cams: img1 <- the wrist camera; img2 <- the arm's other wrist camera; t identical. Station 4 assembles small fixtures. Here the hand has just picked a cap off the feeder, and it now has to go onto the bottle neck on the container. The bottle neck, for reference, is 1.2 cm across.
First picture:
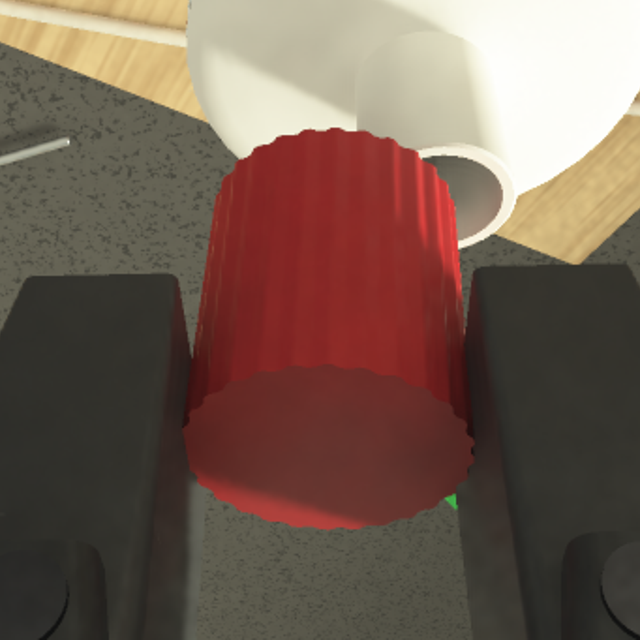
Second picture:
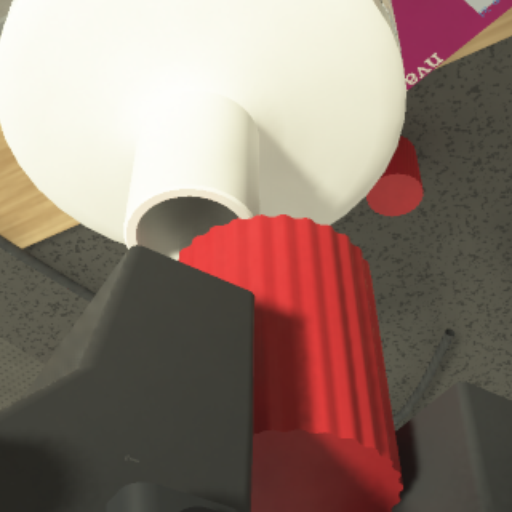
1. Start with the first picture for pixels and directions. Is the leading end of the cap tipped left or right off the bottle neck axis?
right
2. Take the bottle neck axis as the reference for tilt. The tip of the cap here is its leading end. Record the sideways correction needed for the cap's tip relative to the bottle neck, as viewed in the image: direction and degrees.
Left, 3°
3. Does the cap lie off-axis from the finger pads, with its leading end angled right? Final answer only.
yes
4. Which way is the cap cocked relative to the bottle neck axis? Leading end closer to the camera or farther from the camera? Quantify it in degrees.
1° farther
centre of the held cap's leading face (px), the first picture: [334, 219]
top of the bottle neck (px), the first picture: [439, 201]
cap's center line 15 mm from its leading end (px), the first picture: [328, 380]
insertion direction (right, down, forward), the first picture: [0.00, -0.70, 0.72]
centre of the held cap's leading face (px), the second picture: [269, 287]
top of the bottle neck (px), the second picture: [191, 238]
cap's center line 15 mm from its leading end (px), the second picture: [276, 430]
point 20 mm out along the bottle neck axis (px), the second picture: [177, 428]
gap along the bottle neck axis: 1.7 mm
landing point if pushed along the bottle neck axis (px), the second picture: [269, 273]
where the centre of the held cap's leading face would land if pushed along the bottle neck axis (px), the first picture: [333, 203]
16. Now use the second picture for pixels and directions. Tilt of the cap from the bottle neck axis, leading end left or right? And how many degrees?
2° left
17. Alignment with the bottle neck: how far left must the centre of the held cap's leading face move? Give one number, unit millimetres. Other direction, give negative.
+7.1
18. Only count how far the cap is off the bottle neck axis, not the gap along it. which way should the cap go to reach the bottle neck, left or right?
left
